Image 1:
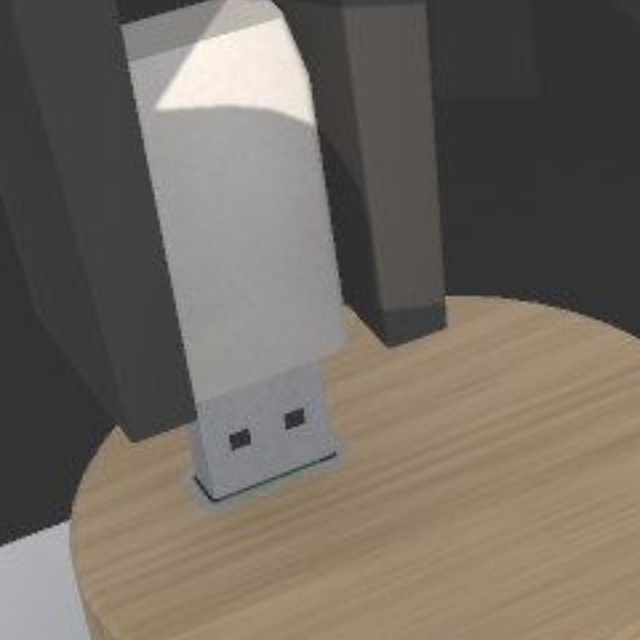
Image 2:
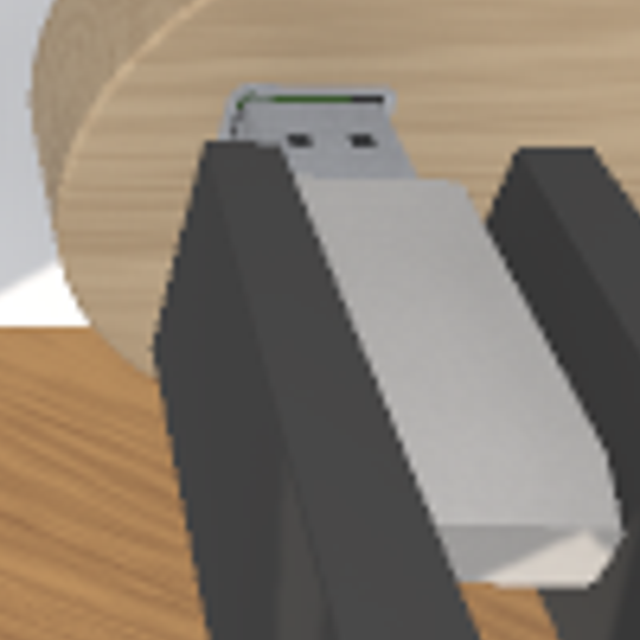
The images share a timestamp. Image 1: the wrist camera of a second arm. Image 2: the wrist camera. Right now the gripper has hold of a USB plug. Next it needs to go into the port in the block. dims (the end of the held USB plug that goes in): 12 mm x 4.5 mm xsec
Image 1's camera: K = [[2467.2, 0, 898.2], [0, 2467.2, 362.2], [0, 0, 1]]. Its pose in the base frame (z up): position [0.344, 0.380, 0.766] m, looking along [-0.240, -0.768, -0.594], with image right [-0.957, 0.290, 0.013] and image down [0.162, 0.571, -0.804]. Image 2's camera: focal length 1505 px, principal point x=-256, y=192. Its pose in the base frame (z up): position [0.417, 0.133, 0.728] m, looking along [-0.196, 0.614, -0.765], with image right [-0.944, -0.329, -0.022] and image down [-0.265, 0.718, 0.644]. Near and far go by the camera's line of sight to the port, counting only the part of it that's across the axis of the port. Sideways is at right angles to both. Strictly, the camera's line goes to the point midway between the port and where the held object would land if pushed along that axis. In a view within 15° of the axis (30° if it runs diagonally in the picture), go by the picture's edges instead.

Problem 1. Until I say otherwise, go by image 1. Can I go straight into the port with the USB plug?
Yes. It's lined up and straight, so guide it straight in.
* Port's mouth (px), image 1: x=265, y=465
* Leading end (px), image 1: x=266, y=465
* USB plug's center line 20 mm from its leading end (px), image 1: x=233, y=287
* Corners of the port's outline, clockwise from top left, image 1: x=190, y=476, x=316, y=428, x=339, y=455, x=212, y=505
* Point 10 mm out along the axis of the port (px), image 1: x=250, y=379
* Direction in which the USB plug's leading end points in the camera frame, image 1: [-0.01, 0.80, 0.59]
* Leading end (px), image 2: x=306, y=120
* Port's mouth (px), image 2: x=306, y=118
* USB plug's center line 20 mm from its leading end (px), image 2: x=374, y=277
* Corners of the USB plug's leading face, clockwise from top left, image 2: x=243, y=98, x=382, y=100, x=368, y=141, x=232, y=139
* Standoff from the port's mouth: 0.2 mm
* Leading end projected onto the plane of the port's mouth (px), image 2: x=305, y=119
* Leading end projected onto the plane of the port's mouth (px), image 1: x=266, y=466

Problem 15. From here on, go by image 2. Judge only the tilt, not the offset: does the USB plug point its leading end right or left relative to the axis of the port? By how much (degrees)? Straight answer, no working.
0.1° right
